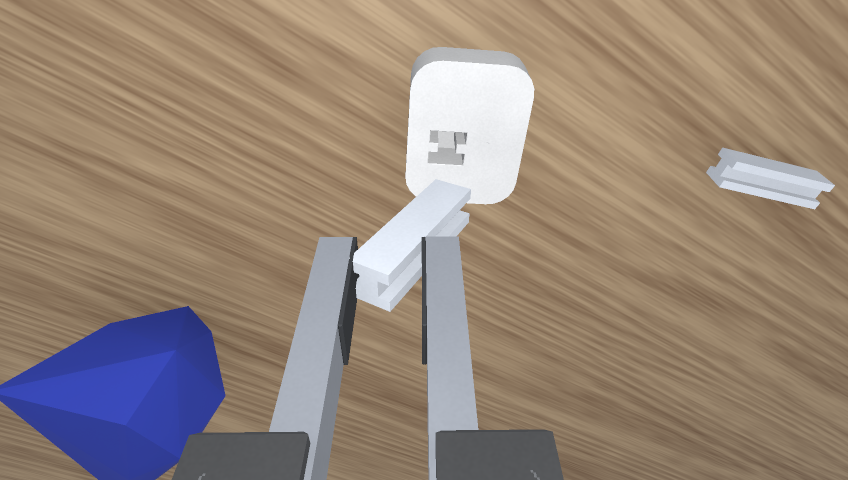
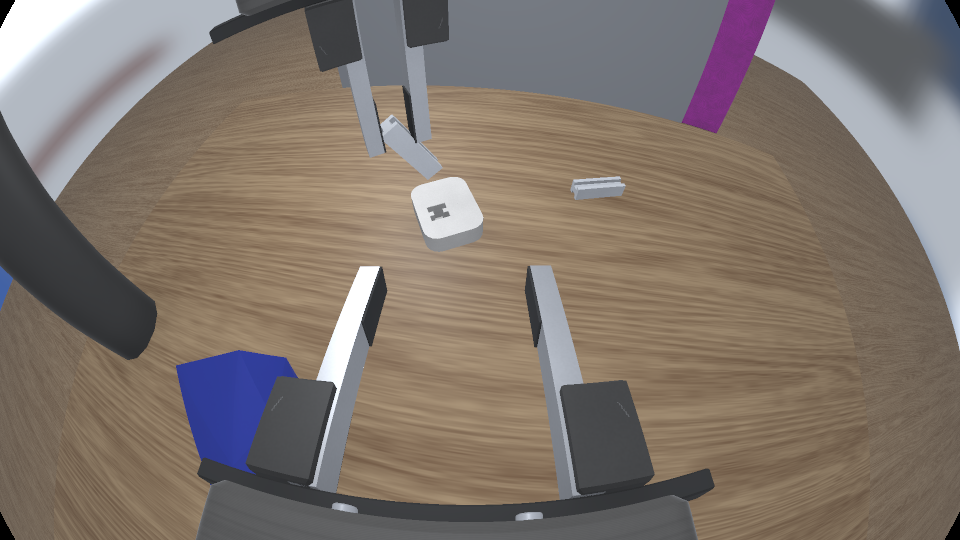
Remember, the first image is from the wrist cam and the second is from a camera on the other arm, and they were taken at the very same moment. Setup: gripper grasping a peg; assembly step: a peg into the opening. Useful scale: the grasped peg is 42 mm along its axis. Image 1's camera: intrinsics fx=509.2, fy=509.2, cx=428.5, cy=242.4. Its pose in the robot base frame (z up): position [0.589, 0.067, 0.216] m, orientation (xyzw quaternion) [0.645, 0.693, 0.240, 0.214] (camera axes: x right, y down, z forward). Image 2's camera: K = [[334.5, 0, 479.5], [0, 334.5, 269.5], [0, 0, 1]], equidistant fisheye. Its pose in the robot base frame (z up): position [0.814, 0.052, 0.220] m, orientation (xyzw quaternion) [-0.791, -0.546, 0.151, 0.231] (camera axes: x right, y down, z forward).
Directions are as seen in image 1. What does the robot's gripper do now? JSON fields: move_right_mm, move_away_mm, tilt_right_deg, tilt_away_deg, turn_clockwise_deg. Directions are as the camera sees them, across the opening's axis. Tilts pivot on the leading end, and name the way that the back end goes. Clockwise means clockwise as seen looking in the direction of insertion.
{"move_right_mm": -0.1, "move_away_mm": 1.9, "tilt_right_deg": 30, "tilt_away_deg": 5, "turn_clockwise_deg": 4}
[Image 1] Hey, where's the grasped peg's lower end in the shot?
(452, 200)
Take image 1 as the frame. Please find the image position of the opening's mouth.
(447, 148)
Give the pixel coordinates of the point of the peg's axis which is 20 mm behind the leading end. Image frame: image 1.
(417, 236)
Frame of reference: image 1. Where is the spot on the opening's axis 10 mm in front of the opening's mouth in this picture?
(448, 162)
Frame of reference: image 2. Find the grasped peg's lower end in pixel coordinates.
(432, 168)
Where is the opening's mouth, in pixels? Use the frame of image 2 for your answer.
(438, 211)
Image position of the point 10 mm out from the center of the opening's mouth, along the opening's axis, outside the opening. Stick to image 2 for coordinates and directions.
(437, 201)
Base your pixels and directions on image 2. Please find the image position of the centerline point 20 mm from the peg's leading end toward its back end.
(411, 149)
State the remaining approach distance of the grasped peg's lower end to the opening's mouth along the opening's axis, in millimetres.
35.9 mm
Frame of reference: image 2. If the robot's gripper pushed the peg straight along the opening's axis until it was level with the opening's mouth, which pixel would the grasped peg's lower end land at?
(437, 209)
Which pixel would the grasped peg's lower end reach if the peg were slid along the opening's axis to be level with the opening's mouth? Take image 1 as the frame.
(447, 143)
